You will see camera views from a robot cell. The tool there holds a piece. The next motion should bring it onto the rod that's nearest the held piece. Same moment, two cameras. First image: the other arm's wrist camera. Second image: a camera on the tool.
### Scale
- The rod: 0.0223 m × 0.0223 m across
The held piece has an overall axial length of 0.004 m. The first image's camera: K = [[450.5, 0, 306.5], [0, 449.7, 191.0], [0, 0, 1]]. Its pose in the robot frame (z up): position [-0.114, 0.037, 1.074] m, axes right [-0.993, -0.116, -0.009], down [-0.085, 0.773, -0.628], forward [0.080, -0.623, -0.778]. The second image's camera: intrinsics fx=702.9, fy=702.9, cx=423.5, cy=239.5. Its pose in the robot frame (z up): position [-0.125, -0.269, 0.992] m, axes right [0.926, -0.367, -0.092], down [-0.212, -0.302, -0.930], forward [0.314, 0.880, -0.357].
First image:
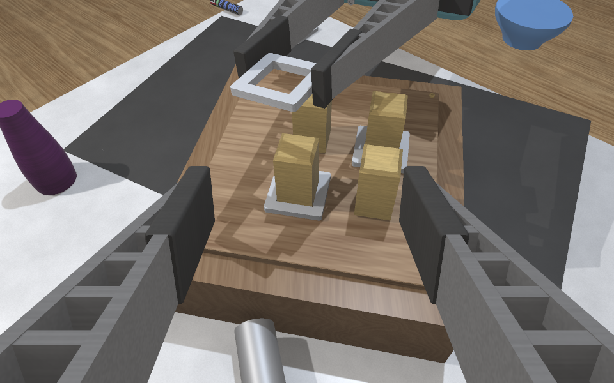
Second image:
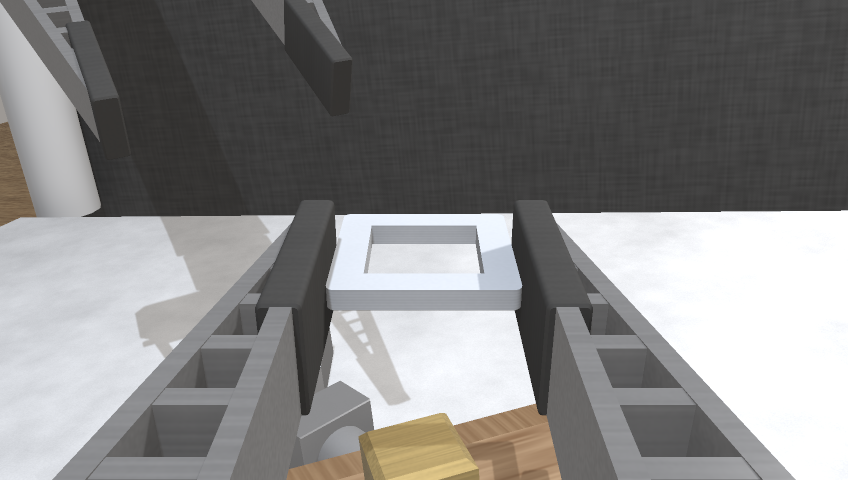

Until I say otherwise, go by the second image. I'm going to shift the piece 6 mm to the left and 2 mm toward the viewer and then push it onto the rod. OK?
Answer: Not yet. Tilt the piece's rear end 5.0° to the left and 4.0° away from the viewer, pivoting on its leading end. Turn it 17.2° anticlockwise, as seen from its rear end. Then make that move, and slide it straight on.
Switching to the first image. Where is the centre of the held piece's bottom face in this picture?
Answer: (281, 84)
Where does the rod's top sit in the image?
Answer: (296, 146)
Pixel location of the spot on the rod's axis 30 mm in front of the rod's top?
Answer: (294, 105)
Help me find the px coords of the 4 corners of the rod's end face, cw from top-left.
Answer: (284, 133), (315, 137), (309, 160), (277, 155)
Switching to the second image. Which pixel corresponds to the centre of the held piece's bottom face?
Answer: (424, 267)
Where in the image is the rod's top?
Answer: (414, 444)
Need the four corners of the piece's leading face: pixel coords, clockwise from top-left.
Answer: (345, 231), (502, 231), (522, 311), (325, 311)
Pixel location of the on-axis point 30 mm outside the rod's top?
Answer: (401, 327)
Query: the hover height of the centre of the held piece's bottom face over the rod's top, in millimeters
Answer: 43
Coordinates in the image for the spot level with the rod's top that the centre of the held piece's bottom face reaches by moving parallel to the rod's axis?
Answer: (440, 436)
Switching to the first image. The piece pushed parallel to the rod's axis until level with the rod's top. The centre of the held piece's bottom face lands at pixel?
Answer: (285, 145)
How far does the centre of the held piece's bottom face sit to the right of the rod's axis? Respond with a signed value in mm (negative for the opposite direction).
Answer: -6
